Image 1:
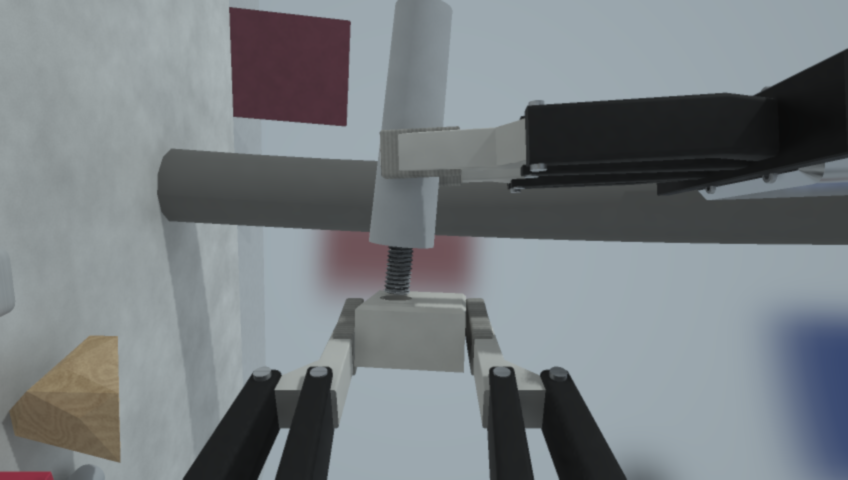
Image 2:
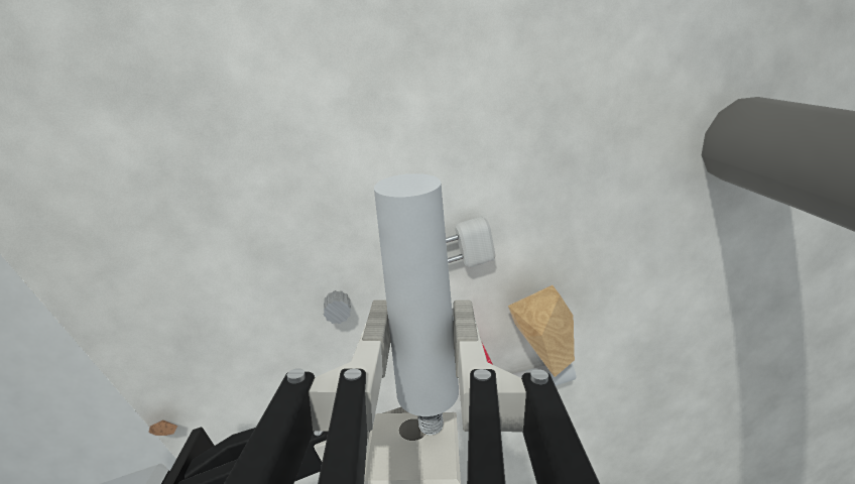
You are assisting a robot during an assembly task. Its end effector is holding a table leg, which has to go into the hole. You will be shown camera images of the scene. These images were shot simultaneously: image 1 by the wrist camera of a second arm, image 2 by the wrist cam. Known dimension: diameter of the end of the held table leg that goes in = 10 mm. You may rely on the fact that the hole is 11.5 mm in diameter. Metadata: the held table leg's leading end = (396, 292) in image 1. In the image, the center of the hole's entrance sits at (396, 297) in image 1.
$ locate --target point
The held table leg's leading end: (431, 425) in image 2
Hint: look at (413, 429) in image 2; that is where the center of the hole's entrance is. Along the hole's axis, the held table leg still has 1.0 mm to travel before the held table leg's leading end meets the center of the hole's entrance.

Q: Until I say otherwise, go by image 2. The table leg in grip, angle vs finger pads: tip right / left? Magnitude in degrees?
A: right, 4°
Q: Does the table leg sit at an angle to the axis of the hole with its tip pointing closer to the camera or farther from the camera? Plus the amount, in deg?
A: farther, 4°
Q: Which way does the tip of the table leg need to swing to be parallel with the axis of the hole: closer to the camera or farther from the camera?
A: closer
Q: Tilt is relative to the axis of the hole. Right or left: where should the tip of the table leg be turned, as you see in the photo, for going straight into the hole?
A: left
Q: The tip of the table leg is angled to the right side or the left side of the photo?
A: It is angled to the right side.
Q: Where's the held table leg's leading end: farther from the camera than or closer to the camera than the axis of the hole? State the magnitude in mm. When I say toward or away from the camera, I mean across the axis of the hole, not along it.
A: farther, 0.4 mm
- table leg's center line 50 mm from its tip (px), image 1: (409, 156)
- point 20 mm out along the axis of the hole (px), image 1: (397, 241)
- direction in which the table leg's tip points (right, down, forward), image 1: [-0.10, 0.99, 0.07]
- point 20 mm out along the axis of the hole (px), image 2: (410, 389)
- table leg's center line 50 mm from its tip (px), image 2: (421, 324)
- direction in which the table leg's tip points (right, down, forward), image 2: [0.07, 0.89, 0.44]
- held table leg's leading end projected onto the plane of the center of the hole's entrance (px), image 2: (431, 427)
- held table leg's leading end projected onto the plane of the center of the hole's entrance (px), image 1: (396, 294)
